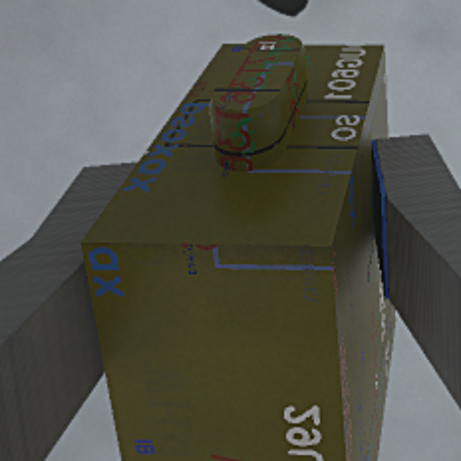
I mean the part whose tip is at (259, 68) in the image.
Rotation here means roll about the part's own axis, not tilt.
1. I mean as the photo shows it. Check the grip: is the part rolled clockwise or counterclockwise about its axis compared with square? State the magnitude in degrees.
clockwise, 13°

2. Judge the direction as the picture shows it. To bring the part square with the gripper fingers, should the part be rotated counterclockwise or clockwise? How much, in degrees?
counterclockwise, 13°

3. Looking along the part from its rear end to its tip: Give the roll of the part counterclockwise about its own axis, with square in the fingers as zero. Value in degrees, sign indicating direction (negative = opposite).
13

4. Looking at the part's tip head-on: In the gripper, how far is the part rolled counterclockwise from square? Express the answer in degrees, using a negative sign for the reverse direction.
-13
